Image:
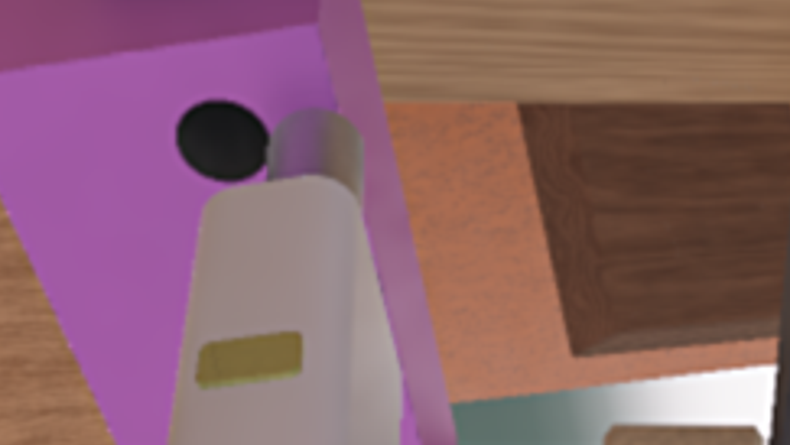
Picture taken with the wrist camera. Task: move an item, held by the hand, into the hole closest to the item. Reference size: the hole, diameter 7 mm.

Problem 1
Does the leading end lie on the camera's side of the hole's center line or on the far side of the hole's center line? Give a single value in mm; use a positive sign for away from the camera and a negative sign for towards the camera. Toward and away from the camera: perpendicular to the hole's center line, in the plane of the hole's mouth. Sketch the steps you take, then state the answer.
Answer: Leading end at (317, 147), hole at (223, 142)
Gap along the axis ≈ 1.8 mm
Pushed straight in, it lands at (318, 133)
Its miss has a component of 26.8 px towards the camera
Scale that way ≈ 12.04 px/mm
Offset = 26.8 / 12.04 = 2.2 mm
So: -2.2
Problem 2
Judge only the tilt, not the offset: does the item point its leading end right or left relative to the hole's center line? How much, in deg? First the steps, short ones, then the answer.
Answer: Leading end at (317, 147)
20 mm back along its center line: (303, 336)
If it were straight, that would be at (296, 335)
The difference has a component of 7.3 px right
At about 16.12 px/mm, that's 7.3 / 16.12 = 0.5 mm
Its tail end leans asin(0.5 / 20) = 1° that way, so its leading end points left
So: 1° left
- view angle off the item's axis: 34°
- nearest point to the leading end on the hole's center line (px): (220, 156)
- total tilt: 1°
